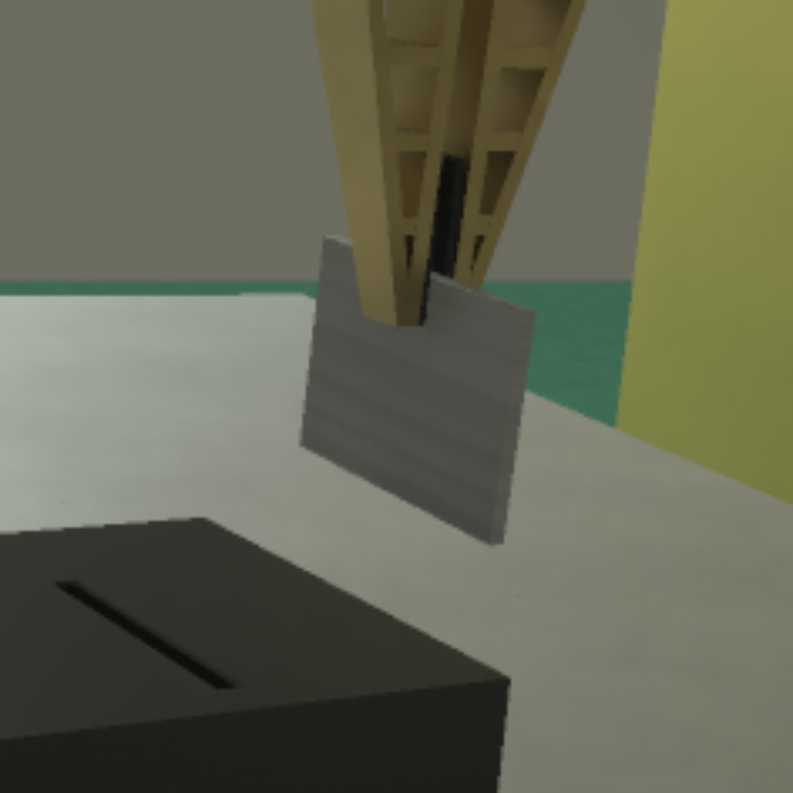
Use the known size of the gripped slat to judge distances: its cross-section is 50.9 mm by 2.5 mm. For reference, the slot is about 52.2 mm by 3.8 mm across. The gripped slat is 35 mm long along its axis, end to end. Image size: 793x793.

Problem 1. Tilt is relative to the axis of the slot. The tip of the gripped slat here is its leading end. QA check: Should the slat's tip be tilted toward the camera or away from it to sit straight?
The tip should be tilted 2° toward the camera.
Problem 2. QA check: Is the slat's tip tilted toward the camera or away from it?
The tip is tilted 2° away from the camera.
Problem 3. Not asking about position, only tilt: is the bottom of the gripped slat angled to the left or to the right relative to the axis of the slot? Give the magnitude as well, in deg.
Left, 1°
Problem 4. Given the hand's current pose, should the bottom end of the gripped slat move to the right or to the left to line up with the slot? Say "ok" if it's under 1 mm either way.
Left
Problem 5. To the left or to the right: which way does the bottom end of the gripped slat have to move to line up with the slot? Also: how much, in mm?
Left, 37.0 mm
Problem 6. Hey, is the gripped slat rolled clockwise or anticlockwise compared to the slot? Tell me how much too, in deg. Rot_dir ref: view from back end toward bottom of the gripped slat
0°
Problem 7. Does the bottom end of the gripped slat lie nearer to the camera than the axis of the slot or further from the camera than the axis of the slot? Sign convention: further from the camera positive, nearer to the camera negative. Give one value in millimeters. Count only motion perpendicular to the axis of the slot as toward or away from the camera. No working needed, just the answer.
8.2
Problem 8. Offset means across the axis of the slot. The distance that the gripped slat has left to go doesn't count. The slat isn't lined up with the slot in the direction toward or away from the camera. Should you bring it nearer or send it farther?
Nearer
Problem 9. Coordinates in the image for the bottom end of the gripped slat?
(395, 492)
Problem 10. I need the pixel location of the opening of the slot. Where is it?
(142, 631)
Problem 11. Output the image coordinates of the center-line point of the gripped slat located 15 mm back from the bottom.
(407, 399)
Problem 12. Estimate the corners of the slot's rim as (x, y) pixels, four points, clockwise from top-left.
(55, 583), (75, 581), (241, 685), (218, 688)
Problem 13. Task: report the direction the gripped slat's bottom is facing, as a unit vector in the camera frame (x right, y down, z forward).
[-0.08, 0.96, 0.26]
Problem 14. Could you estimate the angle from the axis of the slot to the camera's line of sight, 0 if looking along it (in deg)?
72°
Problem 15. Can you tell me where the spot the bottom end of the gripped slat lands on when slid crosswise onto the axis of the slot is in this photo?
(154, 483)
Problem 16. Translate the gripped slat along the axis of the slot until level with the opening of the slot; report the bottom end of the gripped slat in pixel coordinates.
(380, 638)
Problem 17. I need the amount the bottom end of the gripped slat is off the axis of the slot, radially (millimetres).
37.9 mm
